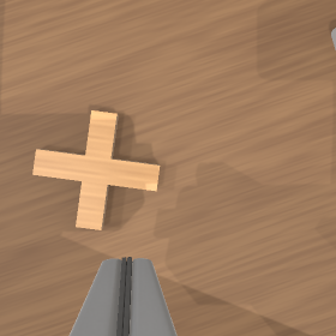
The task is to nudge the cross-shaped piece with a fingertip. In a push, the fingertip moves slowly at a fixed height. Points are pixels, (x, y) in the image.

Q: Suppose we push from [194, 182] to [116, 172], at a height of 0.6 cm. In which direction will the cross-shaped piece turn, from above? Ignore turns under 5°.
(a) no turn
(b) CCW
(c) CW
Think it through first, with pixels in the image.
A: In the image, it goes mostly left.
The center of mass is at [97, 169].
The push's line passes through the center of mass.
Pushing left, through the center of mass, slides it with almost no turn.
Answer: a
